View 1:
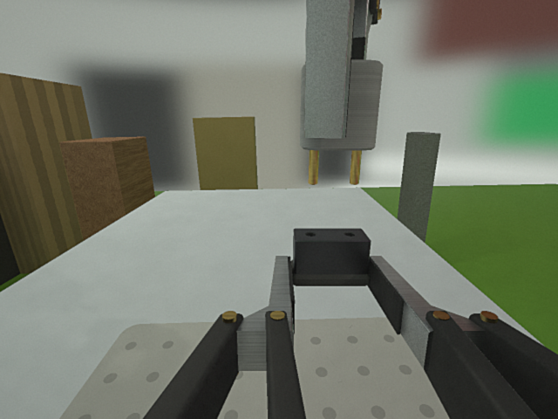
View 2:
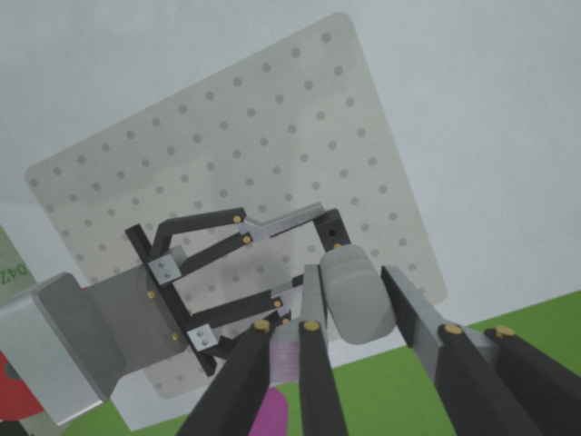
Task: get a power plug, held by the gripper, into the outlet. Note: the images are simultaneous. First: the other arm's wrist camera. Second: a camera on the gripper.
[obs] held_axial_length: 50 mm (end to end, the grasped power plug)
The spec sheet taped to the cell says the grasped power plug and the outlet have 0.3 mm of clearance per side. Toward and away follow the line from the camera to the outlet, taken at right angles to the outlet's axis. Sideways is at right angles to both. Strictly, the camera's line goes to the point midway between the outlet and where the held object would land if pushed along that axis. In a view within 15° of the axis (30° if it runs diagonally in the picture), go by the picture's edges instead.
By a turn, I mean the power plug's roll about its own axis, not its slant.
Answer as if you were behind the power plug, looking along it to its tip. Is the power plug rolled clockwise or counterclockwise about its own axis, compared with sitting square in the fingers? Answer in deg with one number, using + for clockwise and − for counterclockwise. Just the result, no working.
-23
